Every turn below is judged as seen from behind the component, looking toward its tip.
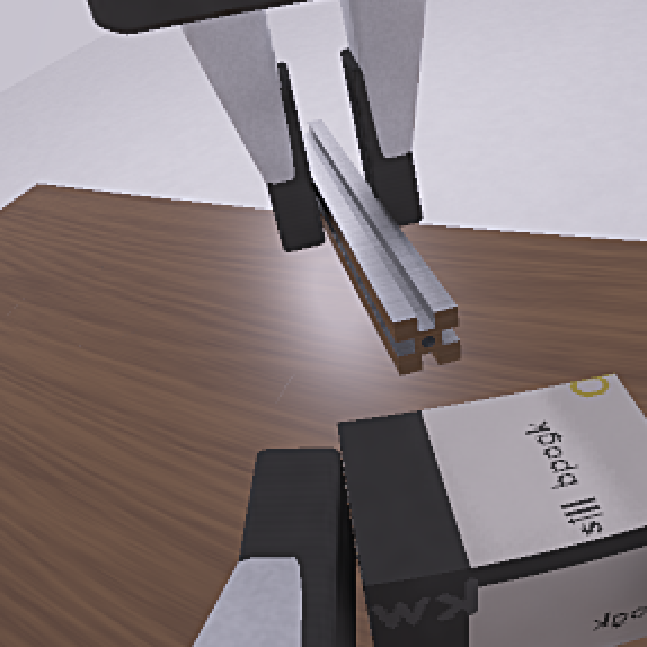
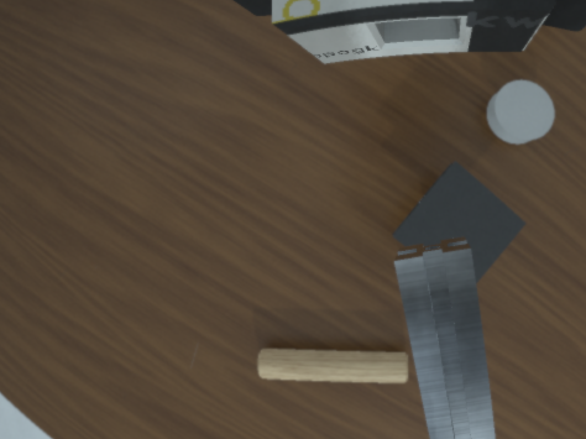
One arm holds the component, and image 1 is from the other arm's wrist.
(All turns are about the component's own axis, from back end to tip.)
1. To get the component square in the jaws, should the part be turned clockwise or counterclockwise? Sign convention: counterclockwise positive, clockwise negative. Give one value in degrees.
-4
